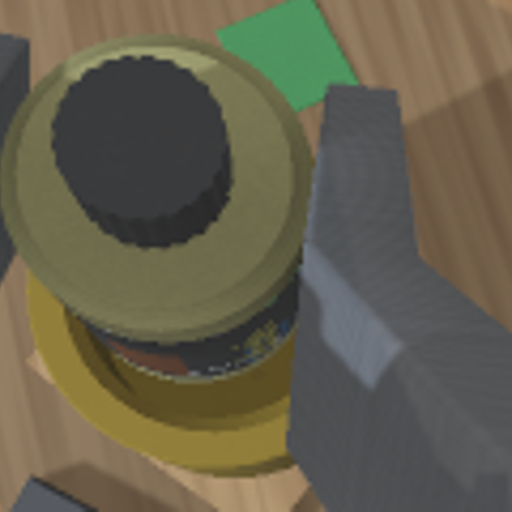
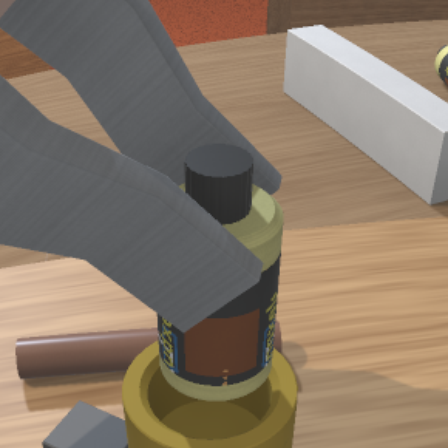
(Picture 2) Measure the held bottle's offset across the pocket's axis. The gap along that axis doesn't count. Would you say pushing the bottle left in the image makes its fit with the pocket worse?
No

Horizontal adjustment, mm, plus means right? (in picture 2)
-2 mm

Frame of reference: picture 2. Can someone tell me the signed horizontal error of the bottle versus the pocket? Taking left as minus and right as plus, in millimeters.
+2 mm

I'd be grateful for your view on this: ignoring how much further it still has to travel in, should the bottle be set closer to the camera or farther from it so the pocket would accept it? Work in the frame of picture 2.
closer
